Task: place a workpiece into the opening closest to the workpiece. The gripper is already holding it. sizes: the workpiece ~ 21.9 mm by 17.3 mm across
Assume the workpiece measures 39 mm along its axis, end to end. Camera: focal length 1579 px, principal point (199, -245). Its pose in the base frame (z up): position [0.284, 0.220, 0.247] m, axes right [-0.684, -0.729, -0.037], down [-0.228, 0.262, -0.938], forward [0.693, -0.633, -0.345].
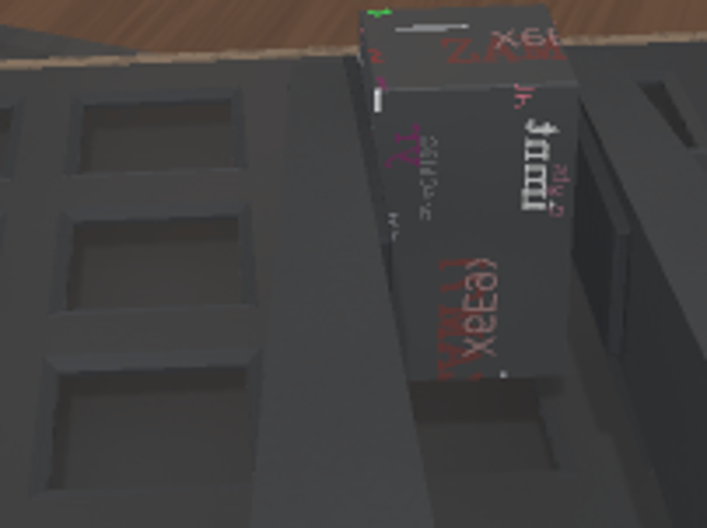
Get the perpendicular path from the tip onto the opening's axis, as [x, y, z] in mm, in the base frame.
[-2.6, 5.8, 0.0]
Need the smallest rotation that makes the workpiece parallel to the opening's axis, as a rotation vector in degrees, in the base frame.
[0, 0, 0]
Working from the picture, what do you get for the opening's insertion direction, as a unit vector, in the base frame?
[0.00, 0.00, -1.00]
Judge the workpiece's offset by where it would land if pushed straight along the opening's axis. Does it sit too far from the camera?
Yes.
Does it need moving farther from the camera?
No.
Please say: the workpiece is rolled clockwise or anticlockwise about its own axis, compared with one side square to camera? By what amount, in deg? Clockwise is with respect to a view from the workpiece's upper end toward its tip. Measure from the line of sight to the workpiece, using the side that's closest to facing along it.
anticlockwise, 9.9°
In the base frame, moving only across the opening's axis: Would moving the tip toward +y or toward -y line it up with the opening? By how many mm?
+y, 5.8 mm
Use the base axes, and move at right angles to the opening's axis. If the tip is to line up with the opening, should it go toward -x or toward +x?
-x
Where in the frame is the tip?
(457, 328)
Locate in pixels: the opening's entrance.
(443, 406)
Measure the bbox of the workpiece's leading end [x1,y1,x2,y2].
[359, 278, 564, 383]
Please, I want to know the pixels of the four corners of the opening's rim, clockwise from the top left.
(337, 355), (525, 347), (560, 463), (353, 471)
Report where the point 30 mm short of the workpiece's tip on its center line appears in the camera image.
(462, 114)
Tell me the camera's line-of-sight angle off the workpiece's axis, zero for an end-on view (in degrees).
50.0°
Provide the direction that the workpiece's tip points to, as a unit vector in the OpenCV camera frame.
[0.04, 0.94, 0.35]
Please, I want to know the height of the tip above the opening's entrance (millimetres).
6.3 mm
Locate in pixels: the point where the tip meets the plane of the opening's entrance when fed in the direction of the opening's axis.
(456, 370)
